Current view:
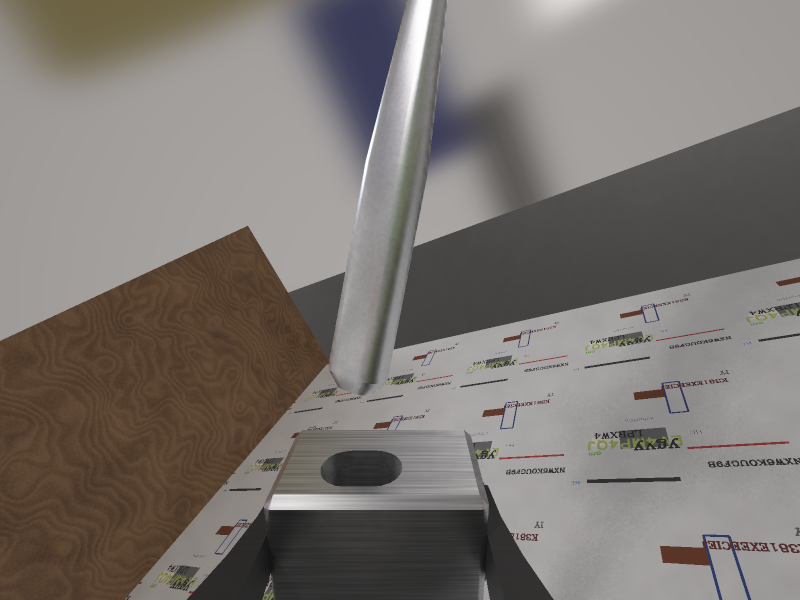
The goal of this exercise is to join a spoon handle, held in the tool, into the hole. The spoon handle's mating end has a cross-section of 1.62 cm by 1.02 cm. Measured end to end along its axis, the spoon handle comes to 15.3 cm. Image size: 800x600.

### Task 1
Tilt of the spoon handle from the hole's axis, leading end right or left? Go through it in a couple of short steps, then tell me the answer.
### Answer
Leading end at [354, 389]
50 mm back along its center line: [391, 192]
If it were straight, that would be at [347, 184]
The difference has a component of 45.3 px right
At about 4.29 px/mm, that's 45.3 / 4.29 = 10.6 mm
Its rear end leans asin(10.6 / 50) = 12° that way, so its leading end points left
=> left
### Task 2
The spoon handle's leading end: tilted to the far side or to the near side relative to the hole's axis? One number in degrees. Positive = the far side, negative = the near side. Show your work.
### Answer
If it were straight, the spoon handle would be seen about 64° from end-on
It's seen about 72° from end-on
Its rear end leans 72 - 64 = 8° to the far side, so its leading end points to the near side
=> -8
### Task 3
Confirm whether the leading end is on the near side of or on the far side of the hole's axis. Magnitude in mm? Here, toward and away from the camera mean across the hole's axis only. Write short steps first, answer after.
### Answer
Leading end at [354, 389], hole at [361, 467]
Gap along the axis ≈ 14.4 mm
Pushed straight in, it lands at [356, 439]
Its miss has a component of 28.4 px to the far side
Scale that way ≈ 2.4 px/mm
Offset = 28.4 / 2.4 = 11.8 mm
=> 11.8 mm to the far side
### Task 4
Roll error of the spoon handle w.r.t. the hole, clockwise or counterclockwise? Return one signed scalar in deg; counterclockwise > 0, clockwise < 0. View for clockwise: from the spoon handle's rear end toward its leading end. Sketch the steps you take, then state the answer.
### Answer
Across its leading end, its midline runs from [339, 383] to [370, 394]
Matched to the hole, that would run from [336, 385] to [373, 392]
So it's rolled about 28° clockwise
=> -28
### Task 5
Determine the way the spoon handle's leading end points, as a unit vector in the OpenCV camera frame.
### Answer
[-0.19, 0.98, 0.08]
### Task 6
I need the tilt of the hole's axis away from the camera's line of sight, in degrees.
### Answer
54
